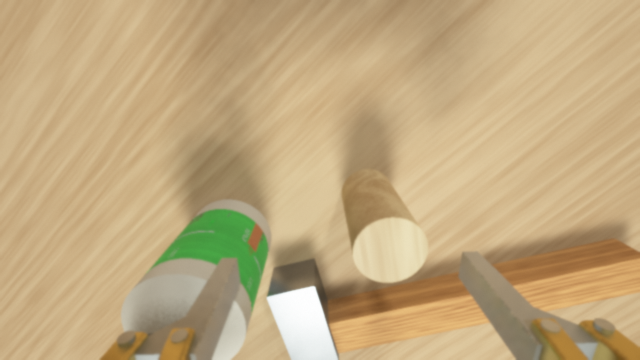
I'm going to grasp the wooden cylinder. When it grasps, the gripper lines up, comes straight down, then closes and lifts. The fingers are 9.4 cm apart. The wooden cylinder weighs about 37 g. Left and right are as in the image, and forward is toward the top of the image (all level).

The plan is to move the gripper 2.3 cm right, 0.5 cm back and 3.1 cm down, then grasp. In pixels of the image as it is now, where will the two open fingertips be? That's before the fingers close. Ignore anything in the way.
(298, 242) and (476, 237)

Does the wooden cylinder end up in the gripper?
Yes.

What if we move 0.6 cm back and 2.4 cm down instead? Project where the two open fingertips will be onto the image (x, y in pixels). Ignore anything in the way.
(251, 252) and (437, 247)

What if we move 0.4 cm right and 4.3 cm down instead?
(265, 223) and (432, 219)

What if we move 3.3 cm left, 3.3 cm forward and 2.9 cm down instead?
(179, 176) and (375, 170)

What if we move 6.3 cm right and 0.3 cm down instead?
(386, 266) and (602, 260)

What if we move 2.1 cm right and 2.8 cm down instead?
(292, 237) and (476, 232)
